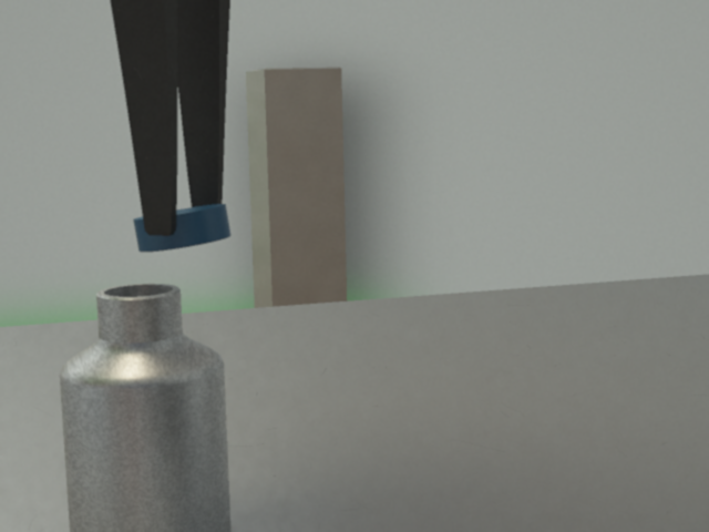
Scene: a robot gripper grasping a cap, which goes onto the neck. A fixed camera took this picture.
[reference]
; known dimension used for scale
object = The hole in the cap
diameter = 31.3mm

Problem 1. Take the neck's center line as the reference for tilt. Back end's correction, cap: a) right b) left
a
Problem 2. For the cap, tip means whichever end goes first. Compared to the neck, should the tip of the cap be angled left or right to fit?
Left.
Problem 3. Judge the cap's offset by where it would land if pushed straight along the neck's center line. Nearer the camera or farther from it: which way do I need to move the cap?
Nearer the camera.
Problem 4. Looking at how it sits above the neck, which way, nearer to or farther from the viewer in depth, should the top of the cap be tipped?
Toward the viewer
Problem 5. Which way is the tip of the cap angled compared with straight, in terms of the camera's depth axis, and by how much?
Toward the camera, 3°
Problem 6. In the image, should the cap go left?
Yes
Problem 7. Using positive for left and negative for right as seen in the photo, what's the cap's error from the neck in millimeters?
-18.1 mm
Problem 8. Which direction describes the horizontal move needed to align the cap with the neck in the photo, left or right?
Left
